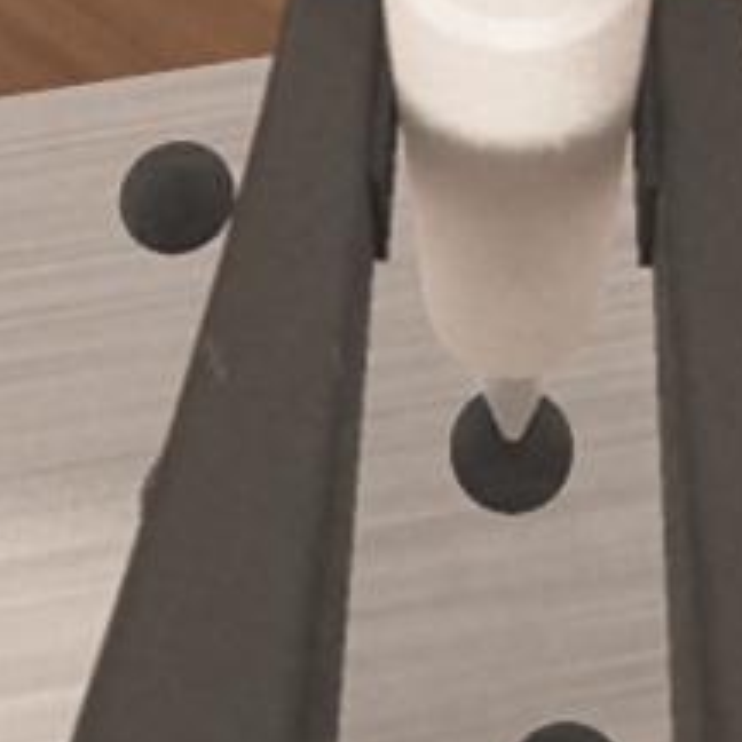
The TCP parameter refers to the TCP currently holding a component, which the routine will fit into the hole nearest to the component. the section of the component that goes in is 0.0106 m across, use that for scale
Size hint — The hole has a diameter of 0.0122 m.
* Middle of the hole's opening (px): [511, 448]
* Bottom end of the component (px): [512, 429]
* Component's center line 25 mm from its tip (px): [513, 363]
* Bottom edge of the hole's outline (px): [512, 514]
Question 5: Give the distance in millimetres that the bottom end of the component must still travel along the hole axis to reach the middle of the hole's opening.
Can't tell exactly when looking along the axis: roughly 0 to 9 mm. A side view would help.
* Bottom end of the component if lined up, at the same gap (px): [511, 445]
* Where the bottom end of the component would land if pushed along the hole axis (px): [512, 432]
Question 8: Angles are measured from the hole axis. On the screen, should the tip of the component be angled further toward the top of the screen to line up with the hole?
Yes
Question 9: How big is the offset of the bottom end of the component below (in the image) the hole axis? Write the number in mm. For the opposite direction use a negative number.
-1.5
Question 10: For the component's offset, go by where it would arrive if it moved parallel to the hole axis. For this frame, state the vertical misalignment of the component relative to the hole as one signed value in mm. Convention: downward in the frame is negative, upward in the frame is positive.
+1.5 mm
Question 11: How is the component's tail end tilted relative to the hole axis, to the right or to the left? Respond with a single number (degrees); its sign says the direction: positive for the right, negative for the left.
0
